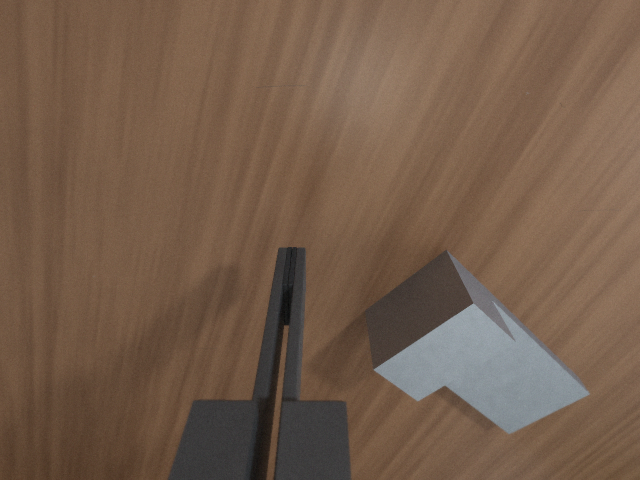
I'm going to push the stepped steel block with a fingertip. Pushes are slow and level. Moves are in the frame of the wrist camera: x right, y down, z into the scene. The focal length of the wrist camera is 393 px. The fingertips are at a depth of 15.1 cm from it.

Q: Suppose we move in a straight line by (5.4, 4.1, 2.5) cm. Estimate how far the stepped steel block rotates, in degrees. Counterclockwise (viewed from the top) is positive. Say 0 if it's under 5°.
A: 0

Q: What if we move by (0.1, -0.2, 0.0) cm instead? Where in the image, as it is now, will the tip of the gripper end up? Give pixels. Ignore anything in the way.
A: (296, 261)

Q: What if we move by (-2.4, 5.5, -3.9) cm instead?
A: (200, 467)
